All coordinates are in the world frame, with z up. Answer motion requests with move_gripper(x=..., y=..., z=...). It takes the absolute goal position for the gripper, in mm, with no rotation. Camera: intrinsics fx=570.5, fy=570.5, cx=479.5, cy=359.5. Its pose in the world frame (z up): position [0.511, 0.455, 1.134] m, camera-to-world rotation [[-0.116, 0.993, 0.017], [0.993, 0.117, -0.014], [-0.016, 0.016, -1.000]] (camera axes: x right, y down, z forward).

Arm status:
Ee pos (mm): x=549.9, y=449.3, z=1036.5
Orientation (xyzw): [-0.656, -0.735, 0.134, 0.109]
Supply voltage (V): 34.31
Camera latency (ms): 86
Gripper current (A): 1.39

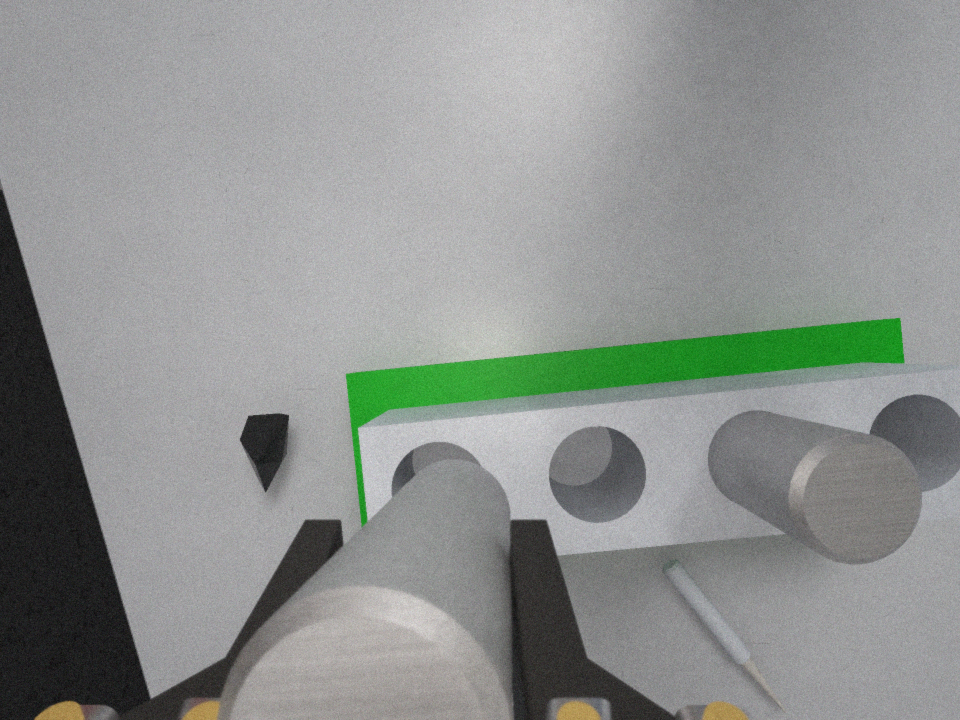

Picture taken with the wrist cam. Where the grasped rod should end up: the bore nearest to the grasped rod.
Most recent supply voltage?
34.31 V
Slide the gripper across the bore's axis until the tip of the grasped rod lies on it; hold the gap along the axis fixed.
move_gripper(x=550.1, y=443.5, z=1036.5)
